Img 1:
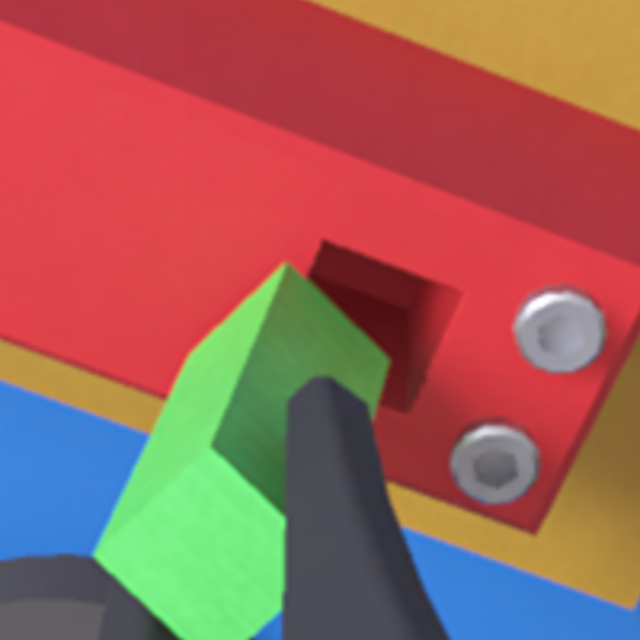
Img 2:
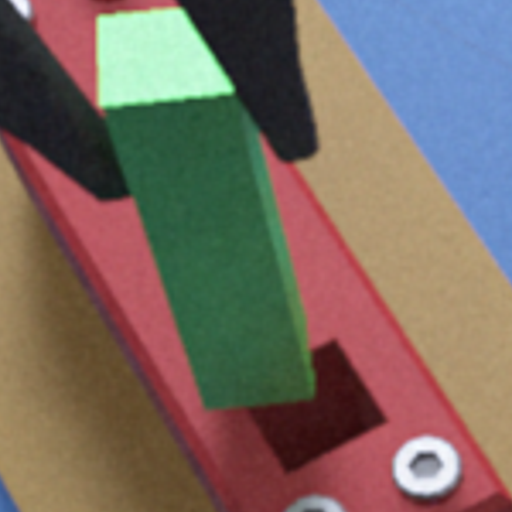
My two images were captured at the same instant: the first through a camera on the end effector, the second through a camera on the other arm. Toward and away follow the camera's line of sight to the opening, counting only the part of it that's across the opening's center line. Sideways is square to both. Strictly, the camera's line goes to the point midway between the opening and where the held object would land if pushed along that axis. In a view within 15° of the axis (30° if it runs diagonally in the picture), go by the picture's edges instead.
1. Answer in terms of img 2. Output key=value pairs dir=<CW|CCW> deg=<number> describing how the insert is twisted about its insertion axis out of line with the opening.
dir=CW deg=22
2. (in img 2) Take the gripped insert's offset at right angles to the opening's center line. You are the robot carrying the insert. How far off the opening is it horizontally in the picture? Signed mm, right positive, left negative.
-3 mm
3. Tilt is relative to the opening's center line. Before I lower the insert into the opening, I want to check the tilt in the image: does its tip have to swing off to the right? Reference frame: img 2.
Yes
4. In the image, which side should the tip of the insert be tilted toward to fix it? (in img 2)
Right
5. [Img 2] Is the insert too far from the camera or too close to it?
Too far from the camera, by 4 mm.
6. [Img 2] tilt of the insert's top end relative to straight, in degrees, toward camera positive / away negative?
-8°
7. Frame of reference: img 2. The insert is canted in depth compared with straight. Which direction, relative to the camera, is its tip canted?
Toward the camera
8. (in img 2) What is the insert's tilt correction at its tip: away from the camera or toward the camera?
The tip needs 8° away from the camera.
